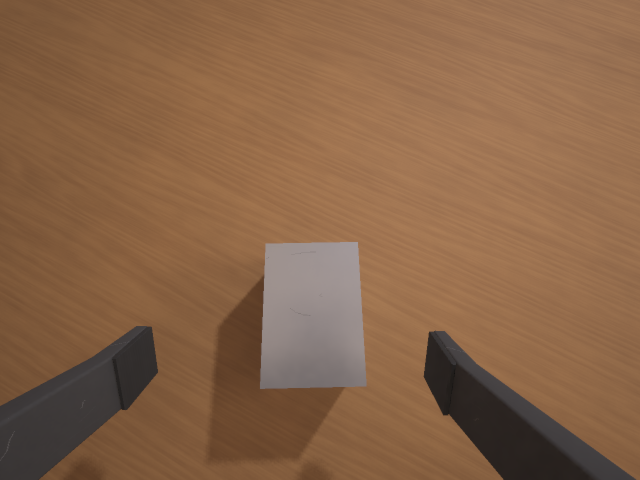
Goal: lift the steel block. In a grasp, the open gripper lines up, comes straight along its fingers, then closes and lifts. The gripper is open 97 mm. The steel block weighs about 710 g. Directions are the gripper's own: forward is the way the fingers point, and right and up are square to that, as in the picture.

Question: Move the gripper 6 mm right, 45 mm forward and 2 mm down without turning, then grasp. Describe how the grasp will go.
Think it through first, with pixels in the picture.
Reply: Open fingertips: (219, 300) and (406, 303)
Their height above the table: 12 mm
Way in: clear.
The fingers overlap it by 33 mm from their tips.
Width at the pads: 42 mm
Once gripped, the pads press on it head-on.
Weight: about 710 g
Center of mass: (313, 311)
The pads can hold that.
Answer: It's held firmly, and lifts cleanly.

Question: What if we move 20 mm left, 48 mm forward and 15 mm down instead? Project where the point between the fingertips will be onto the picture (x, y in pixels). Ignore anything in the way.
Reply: (262, 320)
